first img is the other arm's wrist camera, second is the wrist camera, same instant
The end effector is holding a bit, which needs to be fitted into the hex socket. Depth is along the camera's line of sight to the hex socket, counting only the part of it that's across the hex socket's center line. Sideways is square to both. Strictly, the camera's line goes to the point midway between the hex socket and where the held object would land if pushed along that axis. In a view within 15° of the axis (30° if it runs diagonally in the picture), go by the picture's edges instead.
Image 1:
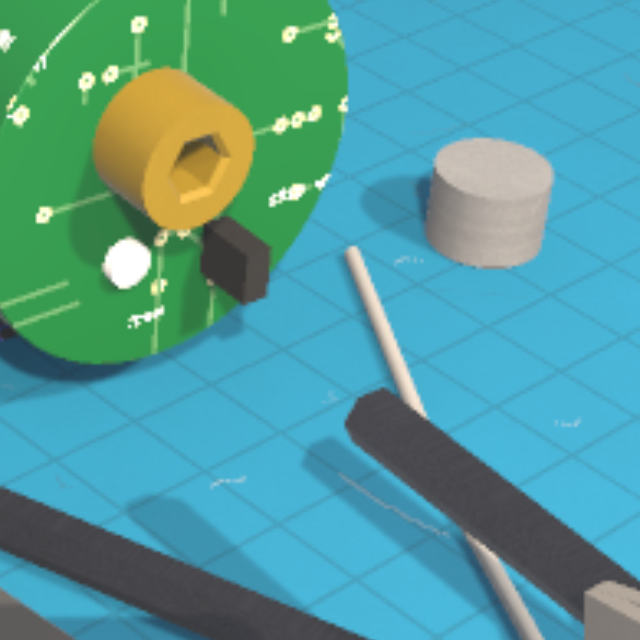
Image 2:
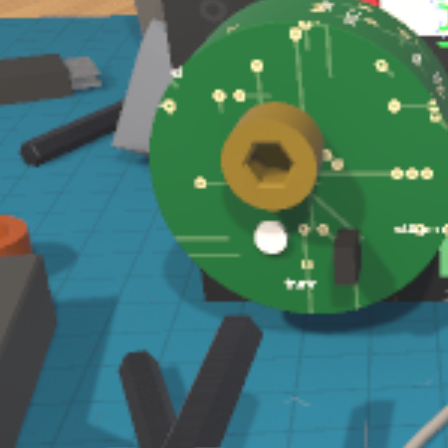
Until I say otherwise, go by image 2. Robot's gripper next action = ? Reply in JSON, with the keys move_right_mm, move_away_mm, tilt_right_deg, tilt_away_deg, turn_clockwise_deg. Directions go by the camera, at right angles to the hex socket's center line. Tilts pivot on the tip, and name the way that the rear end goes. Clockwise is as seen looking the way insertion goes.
{"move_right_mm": -6.6, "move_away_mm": -12.3, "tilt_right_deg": 0, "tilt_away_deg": 0, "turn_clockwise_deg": 0}
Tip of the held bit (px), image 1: (365, 412)
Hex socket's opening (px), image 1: (199, 168)
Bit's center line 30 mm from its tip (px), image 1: (564, 566)
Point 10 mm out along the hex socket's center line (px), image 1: (255, 209)
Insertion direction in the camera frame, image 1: [-0.61, -0.53, 0.58]
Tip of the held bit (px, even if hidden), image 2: (240, 332)
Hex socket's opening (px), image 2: (269, 165)
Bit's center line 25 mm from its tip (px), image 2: (200, 426)
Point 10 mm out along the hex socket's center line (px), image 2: (257, 188)
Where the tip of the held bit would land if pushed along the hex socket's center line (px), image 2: (277, 246)
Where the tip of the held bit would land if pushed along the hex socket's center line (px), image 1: (190, 276)

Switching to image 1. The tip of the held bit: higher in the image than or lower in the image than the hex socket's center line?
Lower
